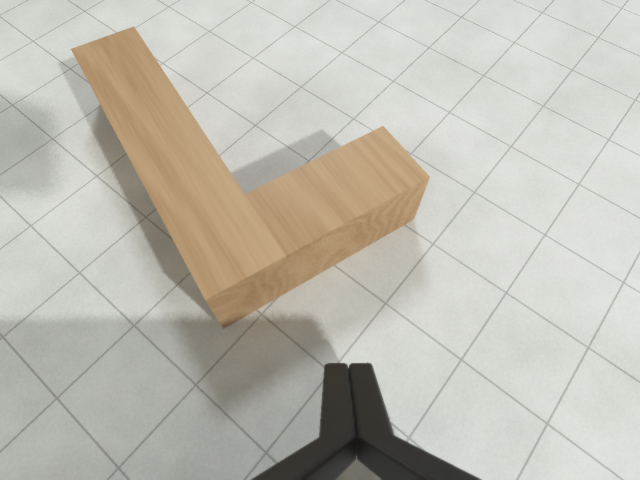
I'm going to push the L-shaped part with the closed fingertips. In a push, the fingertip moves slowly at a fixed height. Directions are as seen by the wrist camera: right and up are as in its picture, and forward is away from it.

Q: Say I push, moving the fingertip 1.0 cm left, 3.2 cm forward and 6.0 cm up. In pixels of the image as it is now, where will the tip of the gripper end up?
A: (315, 194)

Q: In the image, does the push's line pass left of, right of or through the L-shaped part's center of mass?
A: Right of it

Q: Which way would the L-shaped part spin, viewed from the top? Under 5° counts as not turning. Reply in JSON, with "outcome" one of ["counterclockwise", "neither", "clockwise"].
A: {"outcome": "counterclockwise"}
